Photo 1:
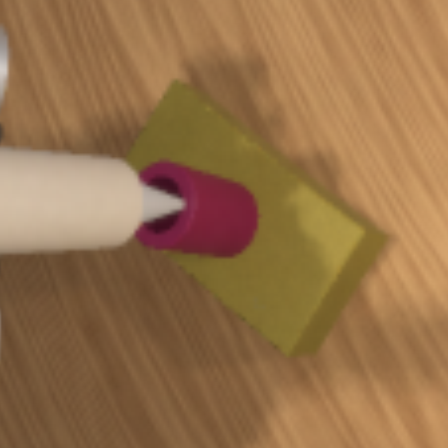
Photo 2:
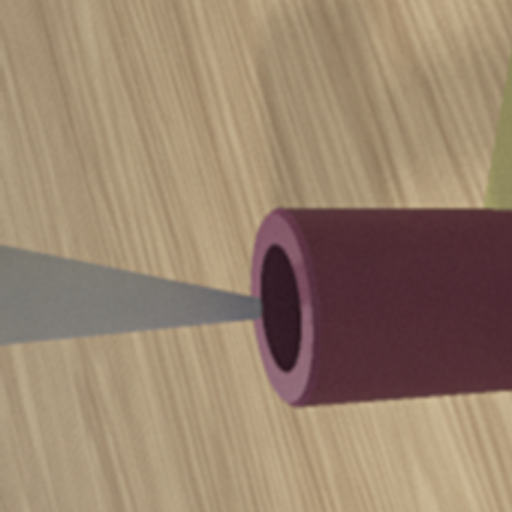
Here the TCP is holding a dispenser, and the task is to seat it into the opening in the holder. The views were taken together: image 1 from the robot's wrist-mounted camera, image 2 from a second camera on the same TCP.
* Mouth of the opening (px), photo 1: [159, 204]
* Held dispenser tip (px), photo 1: [180, 204]
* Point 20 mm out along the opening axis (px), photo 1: [89, 189]
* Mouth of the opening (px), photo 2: [280, 308]
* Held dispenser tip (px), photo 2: [257, 308]
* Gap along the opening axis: 0.000 m
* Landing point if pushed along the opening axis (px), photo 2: [261, 308]
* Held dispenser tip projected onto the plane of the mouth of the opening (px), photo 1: [181, 204]

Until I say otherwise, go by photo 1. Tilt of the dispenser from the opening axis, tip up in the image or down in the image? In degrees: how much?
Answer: Up, 5°

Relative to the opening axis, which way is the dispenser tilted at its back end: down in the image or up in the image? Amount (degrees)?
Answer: Down, 5°

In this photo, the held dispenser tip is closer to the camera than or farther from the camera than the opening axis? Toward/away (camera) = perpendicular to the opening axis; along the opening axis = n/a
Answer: Closer

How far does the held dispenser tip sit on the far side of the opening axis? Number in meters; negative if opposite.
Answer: -0.004
